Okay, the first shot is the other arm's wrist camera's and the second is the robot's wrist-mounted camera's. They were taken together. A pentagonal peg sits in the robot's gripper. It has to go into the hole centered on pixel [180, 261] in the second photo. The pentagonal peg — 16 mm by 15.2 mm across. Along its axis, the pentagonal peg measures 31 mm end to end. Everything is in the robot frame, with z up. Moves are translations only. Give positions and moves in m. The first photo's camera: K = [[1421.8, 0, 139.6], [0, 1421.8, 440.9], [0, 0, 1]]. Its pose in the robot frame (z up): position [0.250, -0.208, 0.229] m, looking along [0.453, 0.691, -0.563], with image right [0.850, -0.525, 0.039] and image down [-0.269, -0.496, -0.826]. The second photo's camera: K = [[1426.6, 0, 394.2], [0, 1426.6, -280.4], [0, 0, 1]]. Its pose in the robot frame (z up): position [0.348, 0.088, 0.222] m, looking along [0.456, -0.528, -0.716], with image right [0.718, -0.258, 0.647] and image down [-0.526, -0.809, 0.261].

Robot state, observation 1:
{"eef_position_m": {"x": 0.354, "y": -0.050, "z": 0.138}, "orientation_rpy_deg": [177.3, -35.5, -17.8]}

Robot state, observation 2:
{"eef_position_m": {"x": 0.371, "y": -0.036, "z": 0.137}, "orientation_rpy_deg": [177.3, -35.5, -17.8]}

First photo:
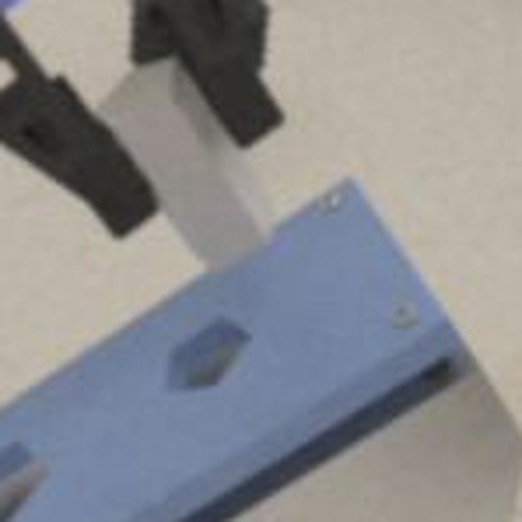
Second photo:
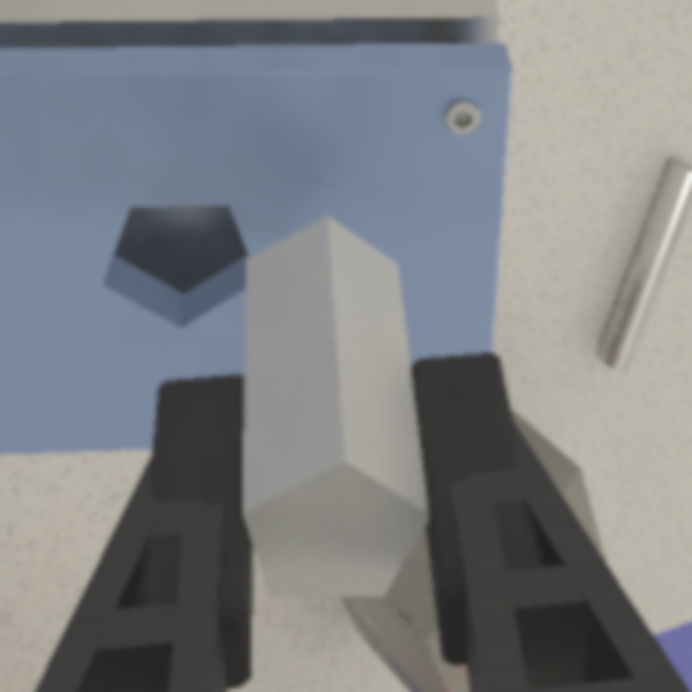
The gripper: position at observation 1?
{"x": 0.354, "y": -0.050, "z": 0.138}
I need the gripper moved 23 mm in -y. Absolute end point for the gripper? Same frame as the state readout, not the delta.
{"x": 0.371, "y": -0.059, "z": 0.137}
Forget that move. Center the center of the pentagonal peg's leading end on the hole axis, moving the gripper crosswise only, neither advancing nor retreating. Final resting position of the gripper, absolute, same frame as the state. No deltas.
{"x": 0.357, "y": -0.037, "z": 0.128}
